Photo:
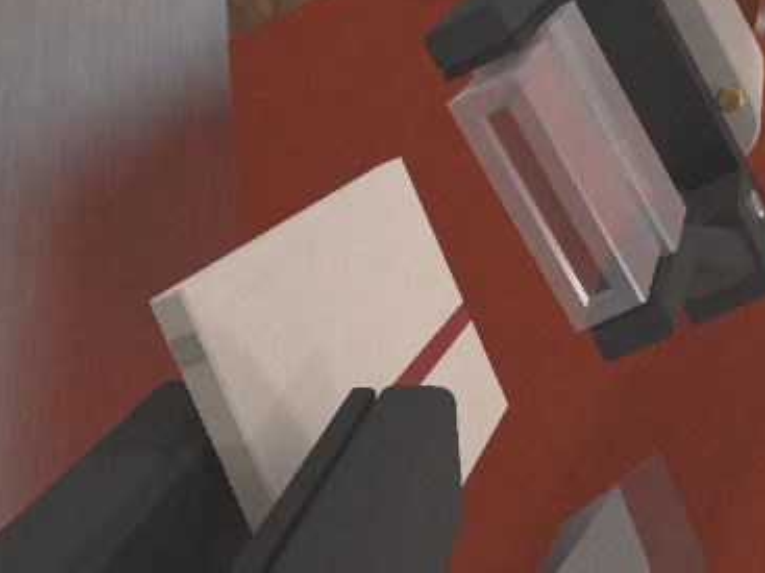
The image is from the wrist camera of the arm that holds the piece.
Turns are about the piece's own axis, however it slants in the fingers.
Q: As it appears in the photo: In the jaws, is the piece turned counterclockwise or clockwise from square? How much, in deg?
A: 23.3° counterclockwise
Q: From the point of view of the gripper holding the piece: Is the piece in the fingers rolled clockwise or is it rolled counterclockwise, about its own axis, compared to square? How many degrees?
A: 23.3° counterclockwise
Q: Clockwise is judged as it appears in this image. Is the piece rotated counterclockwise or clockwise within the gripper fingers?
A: counterclockwise
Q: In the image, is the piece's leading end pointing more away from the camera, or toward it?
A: away
